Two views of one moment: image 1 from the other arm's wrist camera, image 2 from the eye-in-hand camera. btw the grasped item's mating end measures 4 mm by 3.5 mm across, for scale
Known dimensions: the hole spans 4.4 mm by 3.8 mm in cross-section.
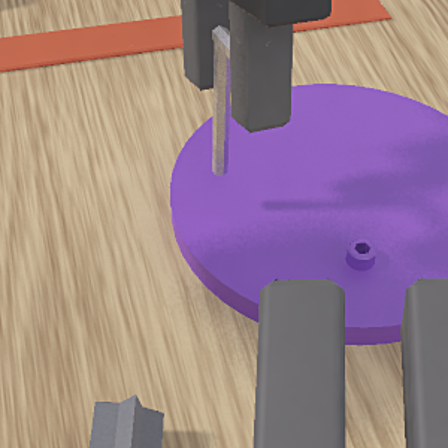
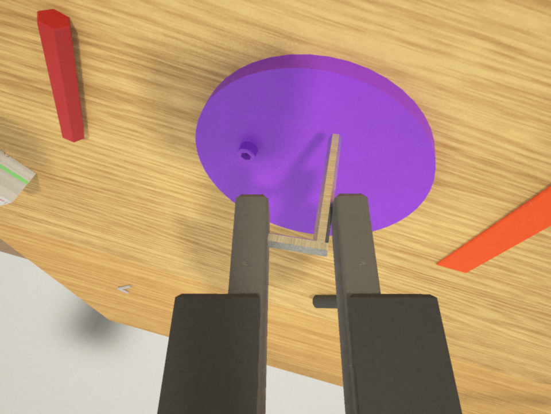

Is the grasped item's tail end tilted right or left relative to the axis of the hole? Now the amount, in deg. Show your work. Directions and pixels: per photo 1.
Tip at (220, 171)
30 mm back along its center line: (222, 68)
If it were straight, that would be at (219, 72)
The difference has a component of 2.4 px right
At about 4.36 px/mm, that's 2.4 / 4.36 = 0.6 mm
Its tail end leans asin(0.6 / 30) = 1° that way, so its tip points left
Answer: Right, 1°

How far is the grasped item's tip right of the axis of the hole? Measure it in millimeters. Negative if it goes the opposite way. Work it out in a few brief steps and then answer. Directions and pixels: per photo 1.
Tip at (220, 171), hole at (362, 248)
Gap along the axis ≈ 7.2 mm
Pushed straight in, it lands at (220, 192)
Its miss has a component of 146.3 px left
Scale that way ≈ 3.86 px/mm
Offset = 146.3 / 3.86 = 37.9 mm
Answer: -37.9

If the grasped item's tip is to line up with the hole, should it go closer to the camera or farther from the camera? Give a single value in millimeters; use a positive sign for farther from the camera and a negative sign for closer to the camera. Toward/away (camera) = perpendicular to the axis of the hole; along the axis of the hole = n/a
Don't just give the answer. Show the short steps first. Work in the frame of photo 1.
Photo 1: tip at (220, 171), hole at (362, 248)
Photo 2: tip at (335, 137), hole at (245, 156)
Let g be the gap along the axis, d the offset away from photo 1's camera, and s the offset to the right in photo 1
s ≈ -37.9 mm
In photo 1 it looks 12.8 mm out along the axis: 0.7 g + 0.71 d + 0.09 s = 12.8
In photo 2 it looks 23.2 mm across the axis (right is positive): 0.98 d - 0.2 s = 23.2
Solving: g = 7.0 mm, d = 15.9 mm
Answer: -15.9

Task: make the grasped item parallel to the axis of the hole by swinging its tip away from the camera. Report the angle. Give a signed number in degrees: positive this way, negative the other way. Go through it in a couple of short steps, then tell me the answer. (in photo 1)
Tip at (220, 171)
30 mm back along its center line: (222, 68)
If it were straight, that would be at (219, 72)
The difference has a component of 4.9 px farther from the camera
At about 2.62 px/mm, that's 4.9 / 2.62 = 1.9 mm
Its tail end leans asin(1.9 / 30) = 4° that way, so its tip points closer to the camera
Answer: 4
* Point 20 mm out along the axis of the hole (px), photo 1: (373, 189)
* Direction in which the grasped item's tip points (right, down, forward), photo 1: [-0.10, 0.66, 0.74]
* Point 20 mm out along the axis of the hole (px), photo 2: (230, 196)
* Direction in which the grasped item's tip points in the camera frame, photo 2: [0.19, -0.85, 0.49]
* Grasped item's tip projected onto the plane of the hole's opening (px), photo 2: (338, 121)
